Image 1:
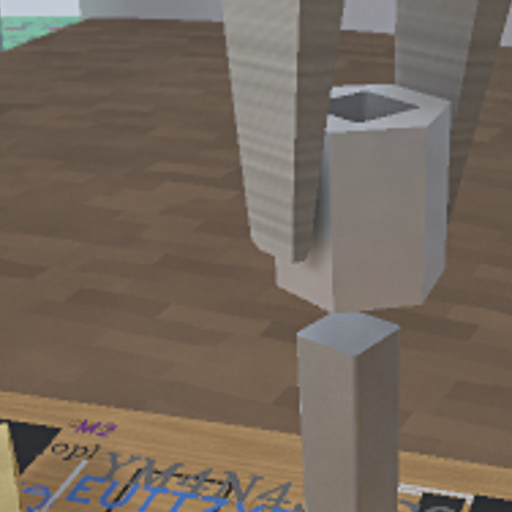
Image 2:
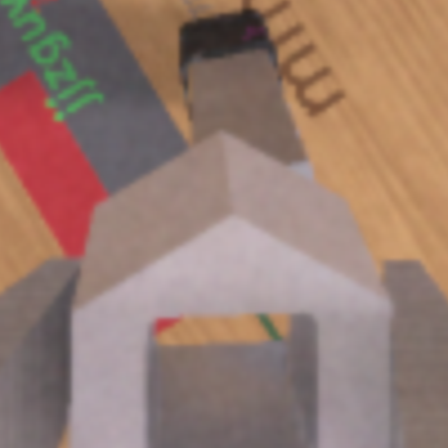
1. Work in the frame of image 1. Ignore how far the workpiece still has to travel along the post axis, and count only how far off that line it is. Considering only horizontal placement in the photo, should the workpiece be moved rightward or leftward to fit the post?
It should be moved leftward.
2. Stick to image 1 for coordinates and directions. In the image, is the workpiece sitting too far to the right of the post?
Yes
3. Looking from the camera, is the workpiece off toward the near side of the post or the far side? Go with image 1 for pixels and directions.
Far side
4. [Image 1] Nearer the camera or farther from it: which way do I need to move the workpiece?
Nearer the camera.
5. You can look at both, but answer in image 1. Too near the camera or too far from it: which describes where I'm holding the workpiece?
Too far from it.
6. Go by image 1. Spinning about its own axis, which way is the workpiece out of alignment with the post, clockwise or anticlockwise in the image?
It's out clockwise.
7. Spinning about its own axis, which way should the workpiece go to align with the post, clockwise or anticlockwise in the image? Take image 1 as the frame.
It should go anticlockwise.
